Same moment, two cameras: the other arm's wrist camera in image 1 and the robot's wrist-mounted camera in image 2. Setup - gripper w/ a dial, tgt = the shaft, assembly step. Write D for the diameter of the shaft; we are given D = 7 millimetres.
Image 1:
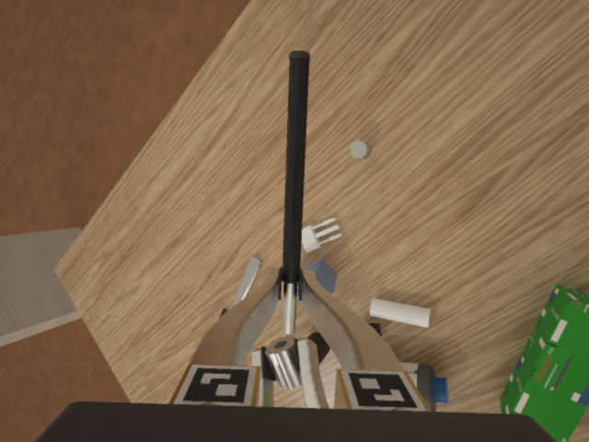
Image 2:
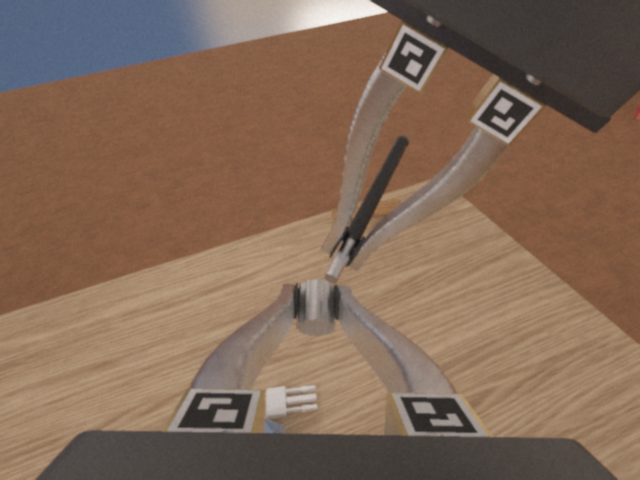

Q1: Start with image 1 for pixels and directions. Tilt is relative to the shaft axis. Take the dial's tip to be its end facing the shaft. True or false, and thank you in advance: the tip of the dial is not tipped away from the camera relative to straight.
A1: False

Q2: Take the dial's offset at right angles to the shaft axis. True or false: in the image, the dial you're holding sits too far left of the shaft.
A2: True

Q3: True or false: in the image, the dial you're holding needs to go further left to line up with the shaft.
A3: False

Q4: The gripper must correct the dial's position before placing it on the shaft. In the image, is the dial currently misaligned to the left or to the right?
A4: To the left

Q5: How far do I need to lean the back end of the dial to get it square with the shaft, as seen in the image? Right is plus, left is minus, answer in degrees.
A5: -23°
